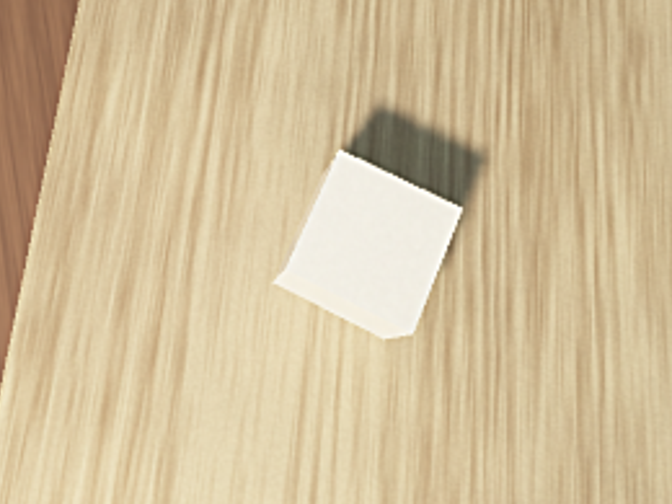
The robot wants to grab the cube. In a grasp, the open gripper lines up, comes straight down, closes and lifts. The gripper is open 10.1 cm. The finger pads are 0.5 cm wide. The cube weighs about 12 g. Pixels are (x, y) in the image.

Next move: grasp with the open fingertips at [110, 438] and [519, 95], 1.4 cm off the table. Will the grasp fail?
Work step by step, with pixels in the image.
Way in: clear.
The fingers overlap it by 1.0 cm from their tips.
Width at the pads: 2.8 cm
Once gripped, the pads press on it about 10° from head-on.
Weight: about 12 g
Center of mass: [362, 247], 0.3 cm horizontally from the middle of where it's gripped
The pads can hold that.
Answer: No.
